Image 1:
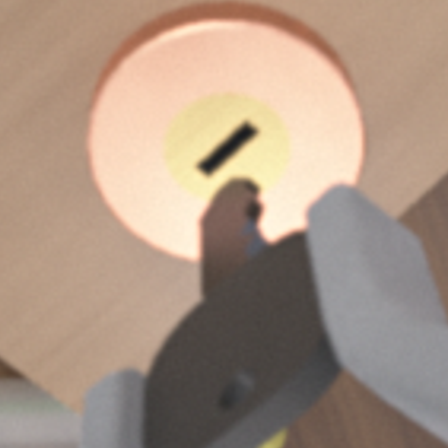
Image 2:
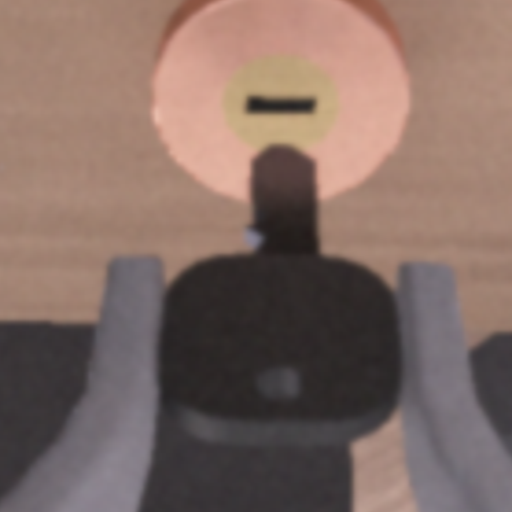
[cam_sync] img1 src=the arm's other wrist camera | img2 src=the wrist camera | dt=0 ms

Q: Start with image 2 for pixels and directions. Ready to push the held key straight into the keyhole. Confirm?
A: Yes. It's lined up and straight, so push it straight in.
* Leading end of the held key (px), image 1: (230, 188)
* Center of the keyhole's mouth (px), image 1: (227, 149)
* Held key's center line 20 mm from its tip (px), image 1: (240, 290)
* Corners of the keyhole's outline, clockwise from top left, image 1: (193, 166), (245, 118), (261, 131), (208, 179)
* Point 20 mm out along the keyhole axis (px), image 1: (235, 239)
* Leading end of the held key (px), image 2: (280, 151)
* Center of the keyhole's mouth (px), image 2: (280, 105)
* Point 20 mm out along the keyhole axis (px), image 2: (280, 210)
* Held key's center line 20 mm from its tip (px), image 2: (280, 269)
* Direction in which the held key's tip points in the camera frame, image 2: [0.00, -0.63, 0.78]
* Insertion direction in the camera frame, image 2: [0.00, -0.63, 0.78]
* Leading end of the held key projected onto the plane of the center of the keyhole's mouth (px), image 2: (280, 105)
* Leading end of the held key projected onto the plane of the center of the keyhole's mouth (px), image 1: (227, 149)

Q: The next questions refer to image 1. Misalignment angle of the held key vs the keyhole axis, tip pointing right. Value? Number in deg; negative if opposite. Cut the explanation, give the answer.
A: 0

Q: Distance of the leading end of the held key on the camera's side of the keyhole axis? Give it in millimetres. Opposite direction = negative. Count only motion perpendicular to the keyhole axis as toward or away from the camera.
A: 0.0

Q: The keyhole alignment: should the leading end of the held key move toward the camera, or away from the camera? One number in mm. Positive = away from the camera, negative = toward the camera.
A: 0.0
